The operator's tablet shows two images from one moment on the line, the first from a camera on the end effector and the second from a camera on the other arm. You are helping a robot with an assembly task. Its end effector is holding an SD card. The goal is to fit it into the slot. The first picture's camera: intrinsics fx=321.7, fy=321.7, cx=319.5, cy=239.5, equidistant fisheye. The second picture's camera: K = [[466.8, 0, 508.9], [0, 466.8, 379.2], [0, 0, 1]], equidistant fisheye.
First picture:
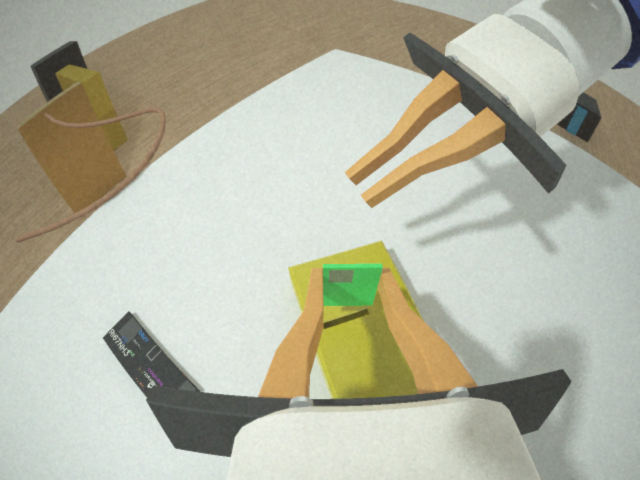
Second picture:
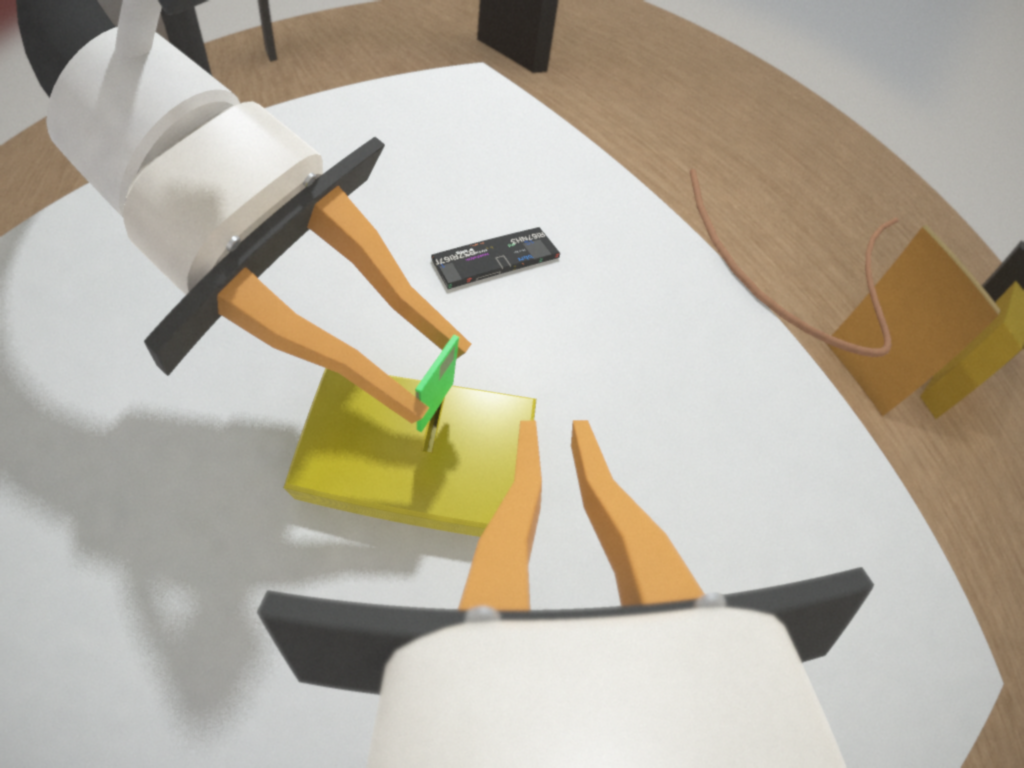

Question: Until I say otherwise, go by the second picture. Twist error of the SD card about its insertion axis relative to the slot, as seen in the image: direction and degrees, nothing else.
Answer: clockwise 19°
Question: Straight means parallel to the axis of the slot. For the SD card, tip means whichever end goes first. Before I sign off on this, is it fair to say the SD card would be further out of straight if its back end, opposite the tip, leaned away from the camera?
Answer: No
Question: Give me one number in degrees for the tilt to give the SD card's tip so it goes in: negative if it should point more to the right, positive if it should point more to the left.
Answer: -4°
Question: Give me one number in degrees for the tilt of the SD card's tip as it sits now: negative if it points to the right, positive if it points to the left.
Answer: +4°
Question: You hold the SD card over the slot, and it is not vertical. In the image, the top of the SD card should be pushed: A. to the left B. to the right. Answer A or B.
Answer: A
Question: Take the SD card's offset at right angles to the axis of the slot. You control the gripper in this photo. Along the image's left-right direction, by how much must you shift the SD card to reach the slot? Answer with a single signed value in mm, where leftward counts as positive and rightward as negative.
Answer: +1 mm
